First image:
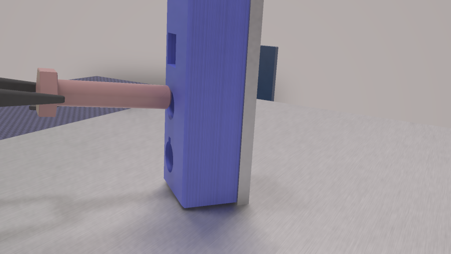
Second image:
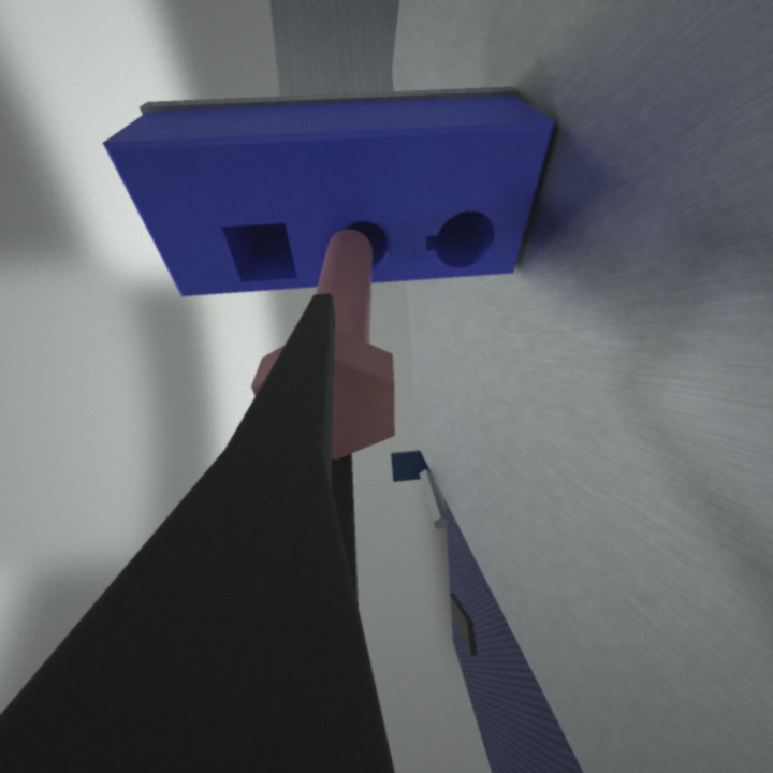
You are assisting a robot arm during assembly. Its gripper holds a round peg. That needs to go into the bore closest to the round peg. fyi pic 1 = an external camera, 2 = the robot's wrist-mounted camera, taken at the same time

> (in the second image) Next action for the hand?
Swing the round peg's rear end 4 degrees right and 6 degrees to the far side, pivoting on its tip. Shift the round peg 6 mm right. Then slide it straight in.
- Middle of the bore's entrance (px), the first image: (170,105)
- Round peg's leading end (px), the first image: (167,97)
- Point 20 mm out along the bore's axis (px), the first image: (144,105)
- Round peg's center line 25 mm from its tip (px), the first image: (135,95)
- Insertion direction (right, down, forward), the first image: [0.93, -0.04, 0.37]
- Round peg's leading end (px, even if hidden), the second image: (350,250)
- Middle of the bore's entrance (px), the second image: (364,247)
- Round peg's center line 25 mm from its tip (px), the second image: (346,279)
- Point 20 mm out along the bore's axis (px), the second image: (368,273)
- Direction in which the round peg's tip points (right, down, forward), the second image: [-0.02, -0.67, 0.74]
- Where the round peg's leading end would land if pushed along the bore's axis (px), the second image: (350,248)
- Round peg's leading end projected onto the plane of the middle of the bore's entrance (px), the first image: (170,97)

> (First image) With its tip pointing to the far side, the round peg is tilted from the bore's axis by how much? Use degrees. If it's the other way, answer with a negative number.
7
